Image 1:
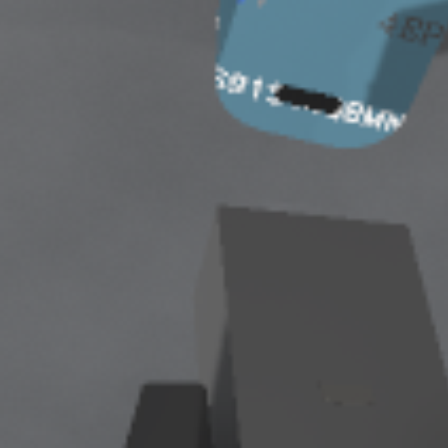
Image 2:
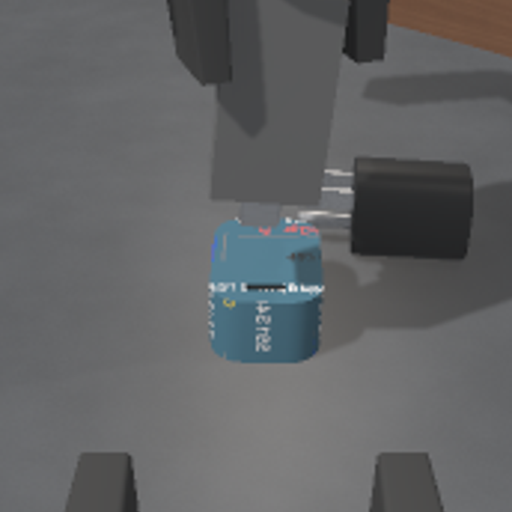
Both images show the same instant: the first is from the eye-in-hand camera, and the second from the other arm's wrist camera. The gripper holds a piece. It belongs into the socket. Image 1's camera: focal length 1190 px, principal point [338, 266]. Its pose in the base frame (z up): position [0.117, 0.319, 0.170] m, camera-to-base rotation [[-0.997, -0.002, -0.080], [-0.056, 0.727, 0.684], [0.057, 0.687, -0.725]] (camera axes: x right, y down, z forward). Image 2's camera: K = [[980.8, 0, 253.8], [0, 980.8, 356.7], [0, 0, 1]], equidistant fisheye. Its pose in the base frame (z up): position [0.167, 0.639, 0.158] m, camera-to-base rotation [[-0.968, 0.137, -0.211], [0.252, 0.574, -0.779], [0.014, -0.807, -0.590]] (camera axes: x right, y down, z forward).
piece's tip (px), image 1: [290, 210]
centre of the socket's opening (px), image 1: [308, 99]
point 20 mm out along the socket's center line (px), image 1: [314, 182]
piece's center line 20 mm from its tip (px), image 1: [307, 311]
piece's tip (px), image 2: [258, 224]
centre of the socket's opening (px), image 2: [265, 287]
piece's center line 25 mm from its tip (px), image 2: [269, 133]
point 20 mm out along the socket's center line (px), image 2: [266, 220]
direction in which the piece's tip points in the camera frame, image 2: [-0.10, 0.80, 0.59]
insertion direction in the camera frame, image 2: [-0.01, 0.81, 0.59]
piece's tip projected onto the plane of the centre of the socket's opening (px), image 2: [257, 296]
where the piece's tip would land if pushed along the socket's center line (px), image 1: [286, 120]

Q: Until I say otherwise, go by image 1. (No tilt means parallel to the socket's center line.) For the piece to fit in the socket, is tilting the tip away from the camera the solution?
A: Yes

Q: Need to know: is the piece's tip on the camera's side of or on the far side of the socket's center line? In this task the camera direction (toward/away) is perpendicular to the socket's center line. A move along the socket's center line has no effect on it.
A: far side

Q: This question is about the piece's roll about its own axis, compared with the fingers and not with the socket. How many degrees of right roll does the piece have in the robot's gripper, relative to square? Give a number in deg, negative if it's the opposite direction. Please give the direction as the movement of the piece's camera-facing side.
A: 15

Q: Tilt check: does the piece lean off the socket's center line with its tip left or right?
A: left

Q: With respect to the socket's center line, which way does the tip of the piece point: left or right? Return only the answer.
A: left

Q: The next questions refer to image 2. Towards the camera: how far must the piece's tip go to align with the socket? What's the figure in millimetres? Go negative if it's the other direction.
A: -4.8

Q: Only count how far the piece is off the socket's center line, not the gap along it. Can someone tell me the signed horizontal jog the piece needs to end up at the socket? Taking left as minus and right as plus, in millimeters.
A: +2.1 mm

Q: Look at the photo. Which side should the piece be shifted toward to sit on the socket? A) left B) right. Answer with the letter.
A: B
